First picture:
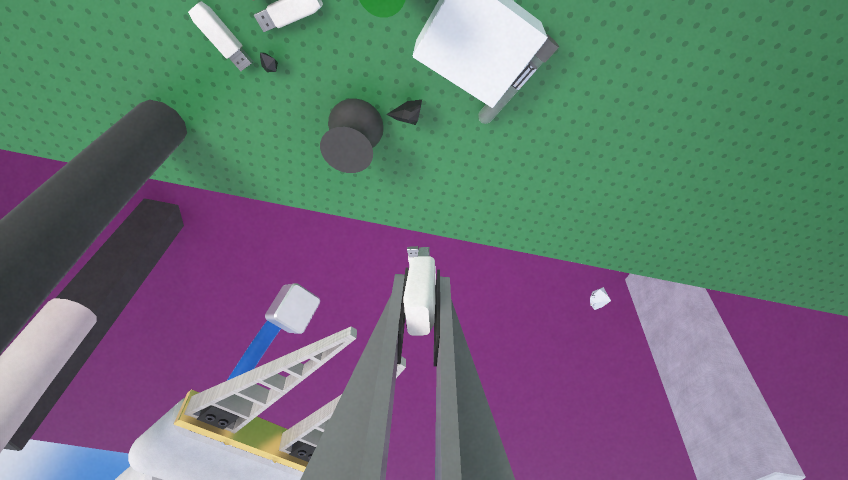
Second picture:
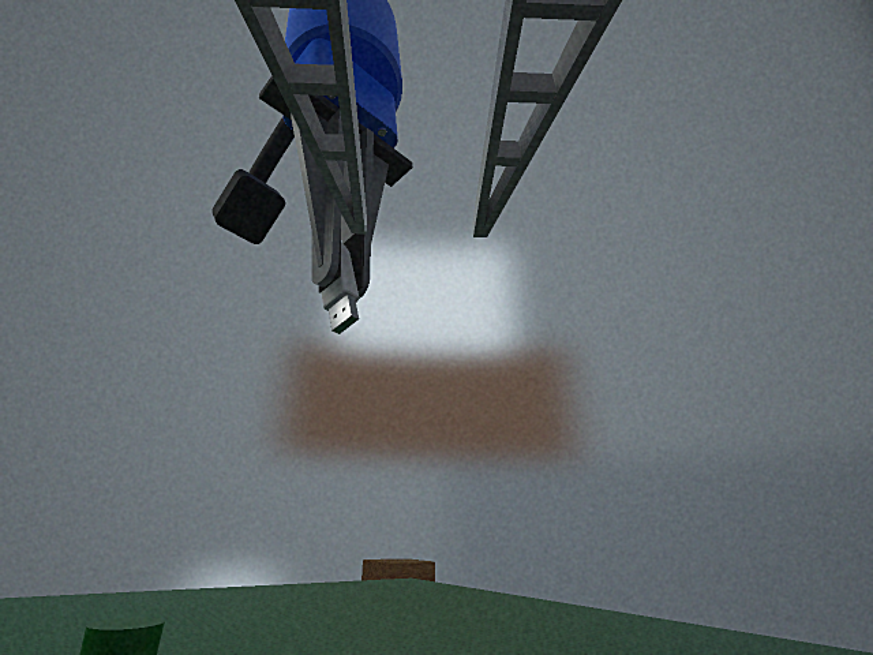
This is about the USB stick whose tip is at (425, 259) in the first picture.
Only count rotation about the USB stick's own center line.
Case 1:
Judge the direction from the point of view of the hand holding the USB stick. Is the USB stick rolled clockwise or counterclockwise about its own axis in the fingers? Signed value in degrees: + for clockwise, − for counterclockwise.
-7
